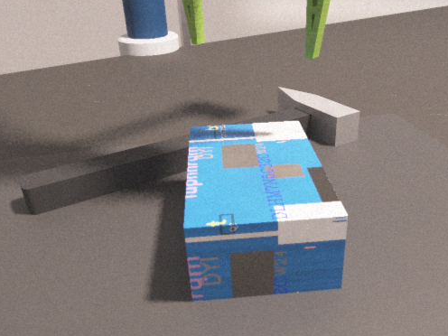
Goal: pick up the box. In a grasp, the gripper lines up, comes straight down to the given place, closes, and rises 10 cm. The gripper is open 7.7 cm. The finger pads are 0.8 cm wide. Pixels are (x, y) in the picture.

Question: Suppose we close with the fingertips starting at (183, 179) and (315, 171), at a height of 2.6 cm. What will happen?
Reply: It's held firmly, and lifts cleanly.
